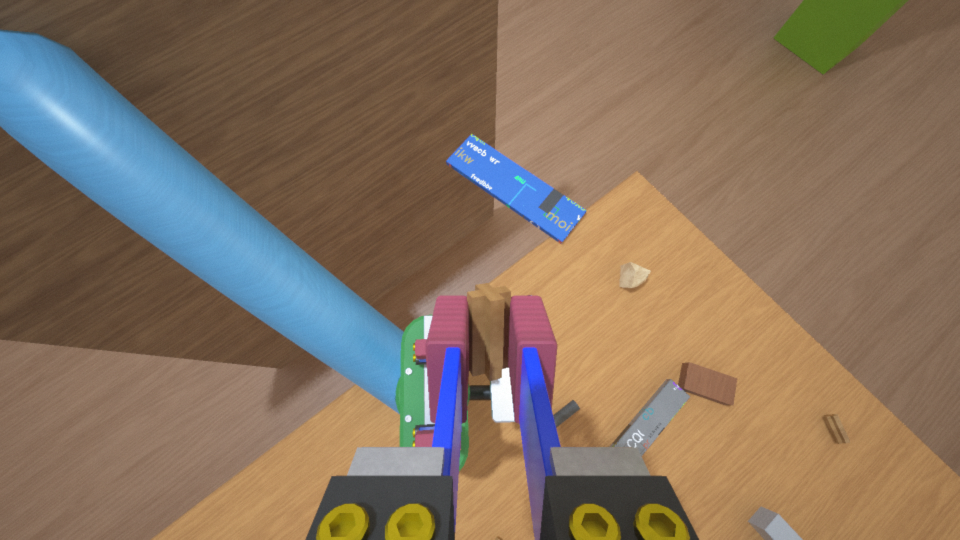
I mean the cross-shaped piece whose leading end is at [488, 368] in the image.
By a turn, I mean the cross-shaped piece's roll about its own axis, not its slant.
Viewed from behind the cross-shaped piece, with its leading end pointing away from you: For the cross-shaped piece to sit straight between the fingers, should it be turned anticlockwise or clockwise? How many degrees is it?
21.1 deg clockwise
